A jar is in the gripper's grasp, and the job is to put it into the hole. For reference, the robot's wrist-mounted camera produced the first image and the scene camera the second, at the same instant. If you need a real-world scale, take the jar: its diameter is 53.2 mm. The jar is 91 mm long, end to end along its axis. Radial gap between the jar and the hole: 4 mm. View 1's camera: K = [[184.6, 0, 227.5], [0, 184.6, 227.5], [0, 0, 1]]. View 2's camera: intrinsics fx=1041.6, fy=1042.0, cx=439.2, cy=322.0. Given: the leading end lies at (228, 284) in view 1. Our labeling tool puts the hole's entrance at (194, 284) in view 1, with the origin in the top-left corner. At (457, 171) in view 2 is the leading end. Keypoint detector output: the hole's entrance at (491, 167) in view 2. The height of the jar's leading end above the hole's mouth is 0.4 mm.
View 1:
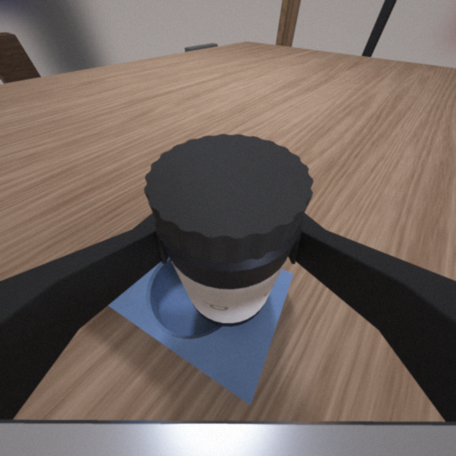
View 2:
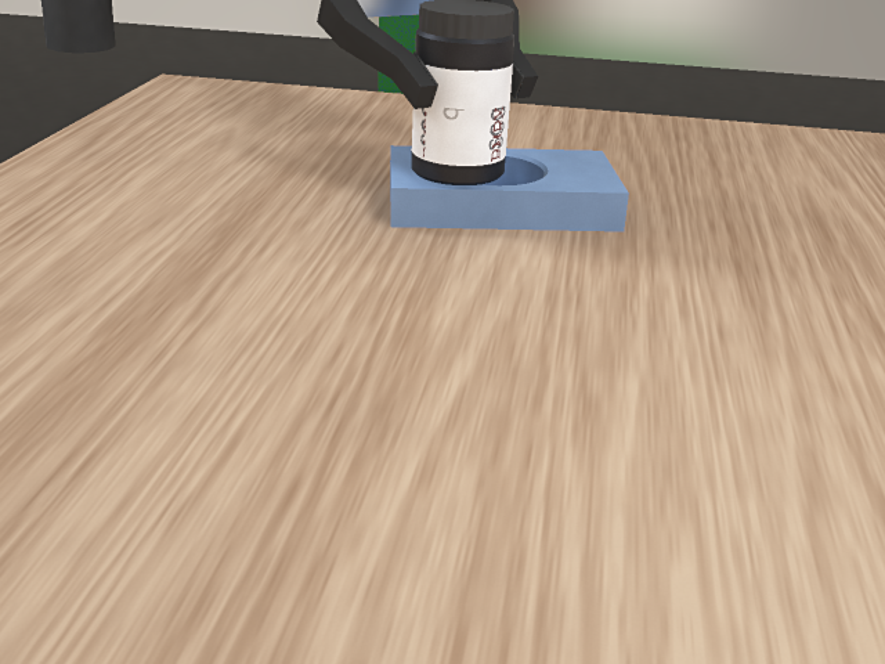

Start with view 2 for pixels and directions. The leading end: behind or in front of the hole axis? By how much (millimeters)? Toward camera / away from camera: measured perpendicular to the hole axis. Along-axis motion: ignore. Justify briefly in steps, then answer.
View 2: leading end at (457, 171), hole at (491, 167)
View 1: leading end at (228, 284), hole at (194, 284)
Let g be the gap along the axis, d the offset away from view 2's camera, and s the offset to the right in view 2
s ≈ -19.6 mm
In view 2 it looks -3.7 mm out along the axis: 0.95 g + 0.31 d + 0.01 s = -3.7
In view 1 it looks 21.5 mm across the axis (right is positive): -0.84 d - 0.54 s = 21.5
Solving: g = 0.6 mm, d = -13.0 mm
Answer: In front, 13.0 mm

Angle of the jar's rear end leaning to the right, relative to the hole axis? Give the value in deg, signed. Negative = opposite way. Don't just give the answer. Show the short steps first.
Leading end at (457, 171)
50 mm back along its center line: (462, 84)
If it were straight, that would be at (461, 84)
The difference has a component of 0.6 px to the right
At about 1.82 px/mm, that's 0.6 / 1.82 = 0.3 mm
Its rear end leans asin(0.3 / 50) = 0° that way
Answer: 0
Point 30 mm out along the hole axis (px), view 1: (187, 264)
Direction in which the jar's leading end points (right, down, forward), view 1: [0.00, 0.62, 0.78]
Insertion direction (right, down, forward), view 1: [-0.01, 0.63, 0.78]
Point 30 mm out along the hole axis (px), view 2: (495, 116)
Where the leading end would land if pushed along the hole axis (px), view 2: (457, 172)
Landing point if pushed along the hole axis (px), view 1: (228, 284)

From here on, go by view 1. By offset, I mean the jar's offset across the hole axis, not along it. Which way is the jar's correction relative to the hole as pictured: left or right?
Left

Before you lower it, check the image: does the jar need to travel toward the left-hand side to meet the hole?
Yes
